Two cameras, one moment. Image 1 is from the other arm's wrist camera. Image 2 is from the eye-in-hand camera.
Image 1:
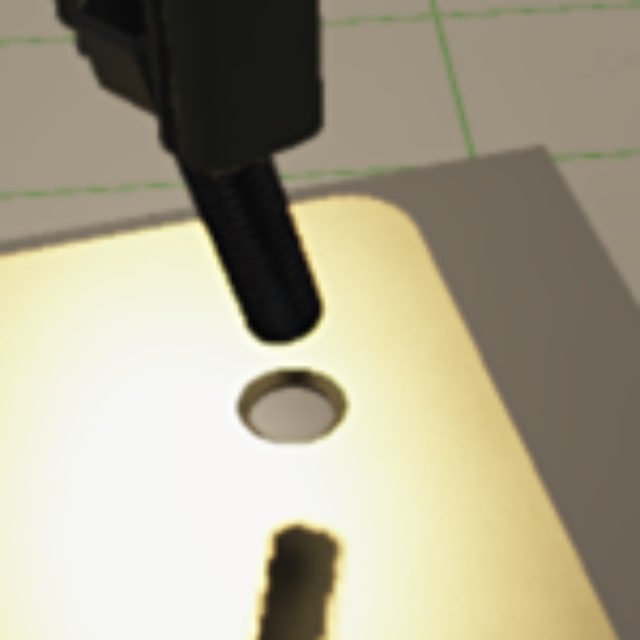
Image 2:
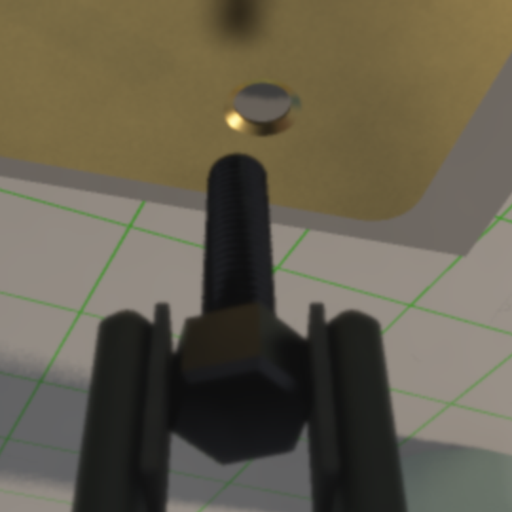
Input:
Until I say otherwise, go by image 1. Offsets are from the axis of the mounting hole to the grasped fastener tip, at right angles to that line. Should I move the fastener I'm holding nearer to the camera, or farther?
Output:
I should move it farther.

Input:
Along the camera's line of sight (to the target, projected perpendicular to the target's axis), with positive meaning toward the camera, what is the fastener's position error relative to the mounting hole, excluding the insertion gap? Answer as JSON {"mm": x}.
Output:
{"mm": 5.5}

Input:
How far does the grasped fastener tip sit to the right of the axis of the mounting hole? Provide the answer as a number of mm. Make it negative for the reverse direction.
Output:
-0.4

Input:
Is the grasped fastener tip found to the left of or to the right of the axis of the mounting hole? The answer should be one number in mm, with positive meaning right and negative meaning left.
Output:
-0.4

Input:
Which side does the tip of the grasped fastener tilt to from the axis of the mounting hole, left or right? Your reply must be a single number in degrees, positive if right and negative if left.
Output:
13

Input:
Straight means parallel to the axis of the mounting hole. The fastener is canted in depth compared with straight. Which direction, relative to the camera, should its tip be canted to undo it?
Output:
Toward the camera

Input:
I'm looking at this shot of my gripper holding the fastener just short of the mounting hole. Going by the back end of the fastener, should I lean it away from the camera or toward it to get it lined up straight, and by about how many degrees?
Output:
Away from the camera, 7°
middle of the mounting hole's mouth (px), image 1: (292, 405)
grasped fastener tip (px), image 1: (285, 316)
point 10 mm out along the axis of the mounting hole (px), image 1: (290, 346)
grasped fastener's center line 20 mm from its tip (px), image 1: (239, 197)
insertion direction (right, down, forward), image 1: [-0.02, 0.70, 0.71]
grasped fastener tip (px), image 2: (237, 177)
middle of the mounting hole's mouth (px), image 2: (262, 108)
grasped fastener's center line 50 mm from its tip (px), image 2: (239, 419)
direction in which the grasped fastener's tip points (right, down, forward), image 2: [-0.01, -0.47, 0.88]
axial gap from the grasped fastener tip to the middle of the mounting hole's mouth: 19.8 mm
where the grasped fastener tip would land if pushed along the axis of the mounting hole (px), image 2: (237, 96)
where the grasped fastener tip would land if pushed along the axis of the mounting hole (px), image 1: (289, 437)

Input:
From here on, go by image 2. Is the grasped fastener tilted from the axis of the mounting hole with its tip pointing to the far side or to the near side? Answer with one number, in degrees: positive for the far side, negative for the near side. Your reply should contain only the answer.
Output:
14

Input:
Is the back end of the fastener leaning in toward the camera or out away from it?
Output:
toward
